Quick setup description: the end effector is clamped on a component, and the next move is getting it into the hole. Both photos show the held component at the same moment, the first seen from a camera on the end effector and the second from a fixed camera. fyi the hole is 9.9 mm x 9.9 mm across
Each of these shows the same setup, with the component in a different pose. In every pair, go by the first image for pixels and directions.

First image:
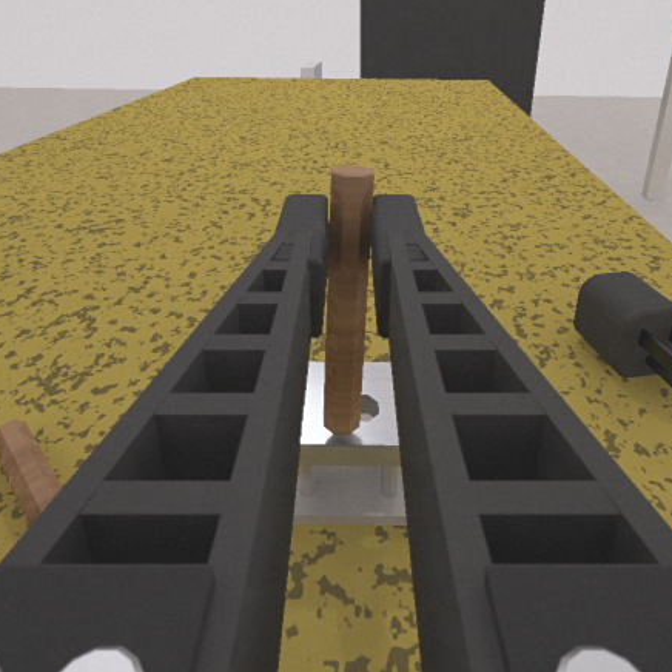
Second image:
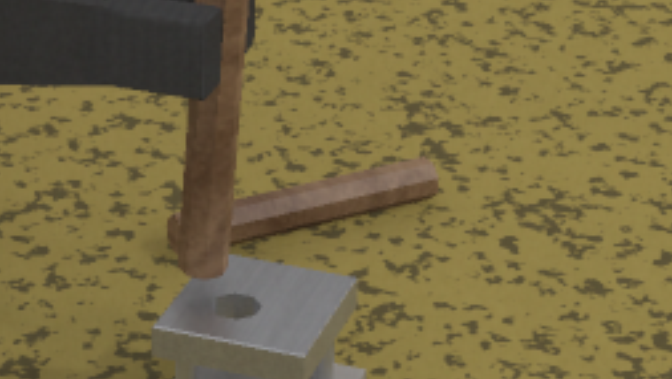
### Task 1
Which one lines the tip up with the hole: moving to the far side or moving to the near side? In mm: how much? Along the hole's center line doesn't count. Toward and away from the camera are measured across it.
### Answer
far side, 9 mm
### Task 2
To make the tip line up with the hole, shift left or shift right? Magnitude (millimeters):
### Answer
right, 6 mm
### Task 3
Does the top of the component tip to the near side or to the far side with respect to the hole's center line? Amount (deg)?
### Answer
far side, 4 deg
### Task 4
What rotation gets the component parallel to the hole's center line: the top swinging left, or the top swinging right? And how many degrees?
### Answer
left, 2 deg
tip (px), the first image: (341, 421)

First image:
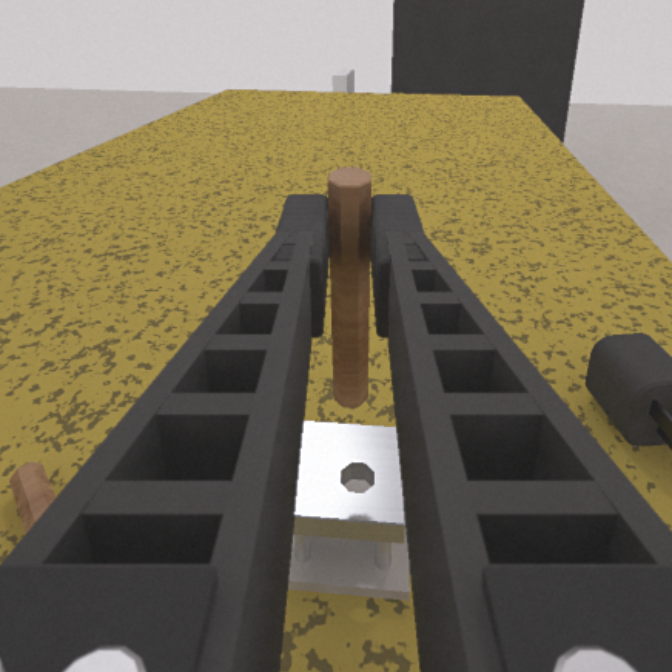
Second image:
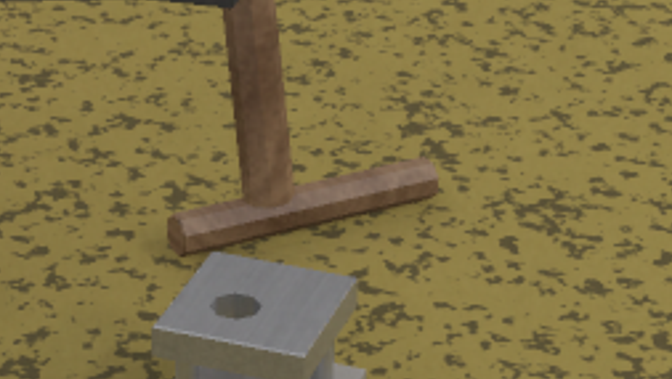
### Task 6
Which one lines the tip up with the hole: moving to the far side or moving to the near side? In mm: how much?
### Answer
near side, 6 mm
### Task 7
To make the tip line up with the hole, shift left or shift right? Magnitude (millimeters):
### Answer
right, 2 mm
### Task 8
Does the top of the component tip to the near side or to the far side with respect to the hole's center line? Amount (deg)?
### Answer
near side, 7 deg
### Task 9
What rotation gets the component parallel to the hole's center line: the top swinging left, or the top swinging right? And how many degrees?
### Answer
0 deg
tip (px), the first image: (350, 394)

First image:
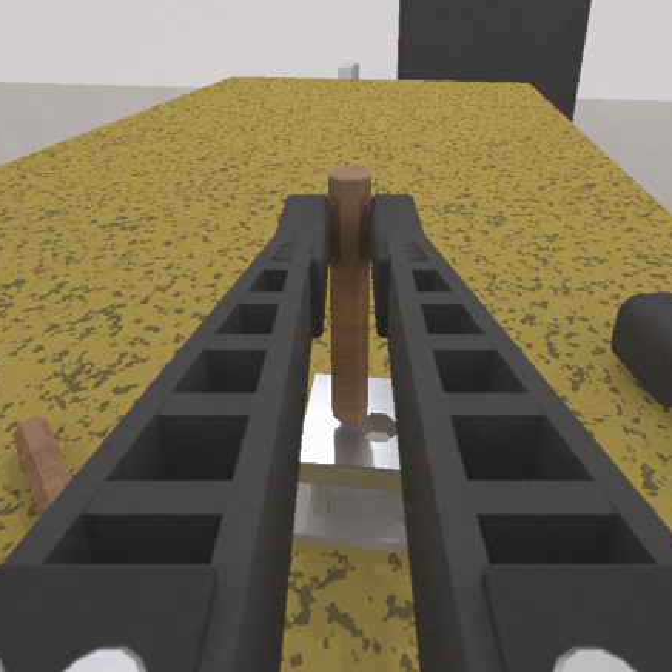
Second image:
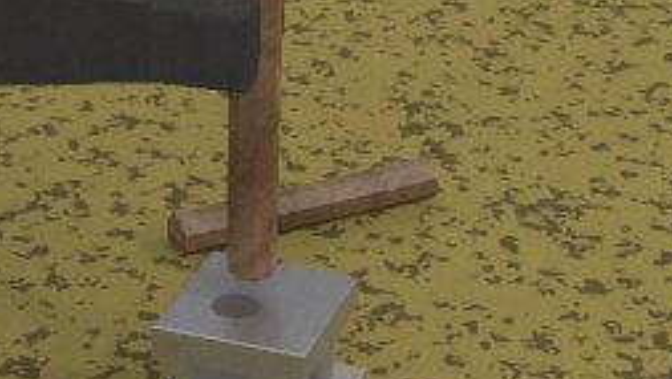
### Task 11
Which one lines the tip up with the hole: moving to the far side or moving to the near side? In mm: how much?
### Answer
near side, 1 mm
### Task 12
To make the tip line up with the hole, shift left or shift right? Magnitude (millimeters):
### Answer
right, 8 mm
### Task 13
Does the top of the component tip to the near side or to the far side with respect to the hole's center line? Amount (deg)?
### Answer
0 deg
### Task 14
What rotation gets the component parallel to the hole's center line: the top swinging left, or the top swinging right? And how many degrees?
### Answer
0 deg
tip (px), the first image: (349, 411)
